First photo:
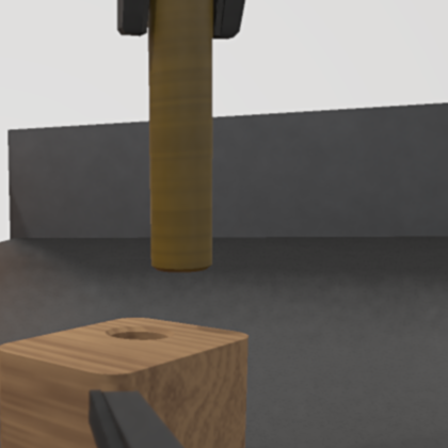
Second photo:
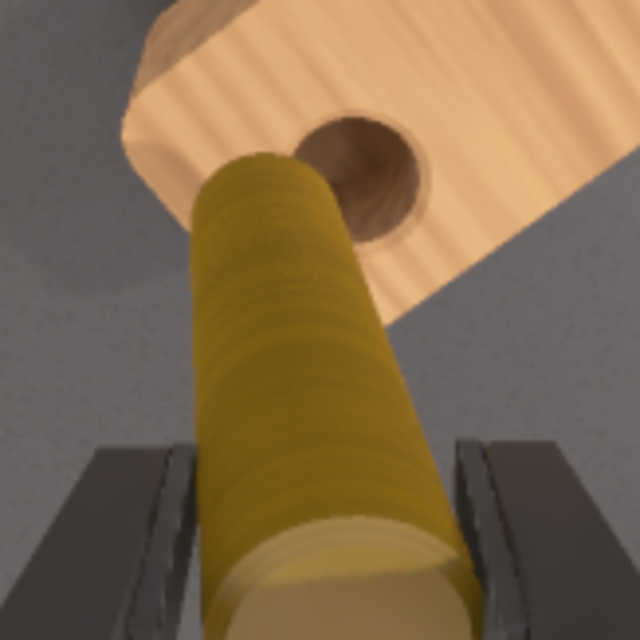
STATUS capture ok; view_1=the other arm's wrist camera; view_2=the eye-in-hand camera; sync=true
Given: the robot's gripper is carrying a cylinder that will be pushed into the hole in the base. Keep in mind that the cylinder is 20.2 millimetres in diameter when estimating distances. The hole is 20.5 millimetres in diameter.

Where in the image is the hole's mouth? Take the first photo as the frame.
(139, 332)

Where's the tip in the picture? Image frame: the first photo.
(181, 268)

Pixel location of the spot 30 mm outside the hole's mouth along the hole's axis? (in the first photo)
(140, 247)

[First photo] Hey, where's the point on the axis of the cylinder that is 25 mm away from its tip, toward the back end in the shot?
(180, 195)

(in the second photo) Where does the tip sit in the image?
(264, 221)

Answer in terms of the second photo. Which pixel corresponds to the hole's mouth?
(353, 184)

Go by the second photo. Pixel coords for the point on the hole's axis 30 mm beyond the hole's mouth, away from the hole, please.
(371, 255)

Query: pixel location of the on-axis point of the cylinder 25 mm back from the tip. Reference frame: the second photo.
(276, 282)

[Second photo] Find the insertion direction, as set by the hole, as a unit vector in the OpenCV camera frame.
[-0.04, -0.34, 0.94]

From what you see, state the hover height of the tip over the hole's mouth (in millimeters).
22.7

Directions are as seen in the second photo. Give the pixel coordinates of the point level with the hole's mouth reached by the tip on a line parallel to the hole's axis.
(261, 171)

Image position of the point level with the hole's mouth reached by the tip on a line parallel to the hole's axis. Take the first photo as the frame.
(180, 332)

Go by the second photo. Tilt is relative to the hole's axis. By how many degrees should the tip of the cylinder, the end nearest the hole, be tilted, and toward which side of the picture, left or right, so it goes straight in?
2.6° to the right

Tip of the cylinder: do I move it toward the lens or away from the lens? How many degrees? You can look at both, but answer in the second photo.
Toward the lens, 2.5°

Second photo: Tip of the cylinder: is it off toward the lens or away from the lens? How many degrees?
Away from the lens, 2.5°

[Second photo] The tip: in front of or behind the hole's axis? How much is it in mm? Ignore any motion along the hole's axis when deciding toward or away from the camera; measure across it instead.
4.3 mm in front

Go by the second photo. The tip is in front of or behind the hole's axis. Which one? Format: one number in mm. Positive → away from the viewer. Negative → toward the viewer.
-4.3

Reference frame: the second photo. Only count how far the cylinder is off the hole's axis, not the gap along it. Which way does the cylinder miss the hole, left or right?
left

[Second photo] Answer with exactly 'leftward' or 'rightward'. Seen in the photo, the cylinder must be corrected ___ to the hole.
rightward
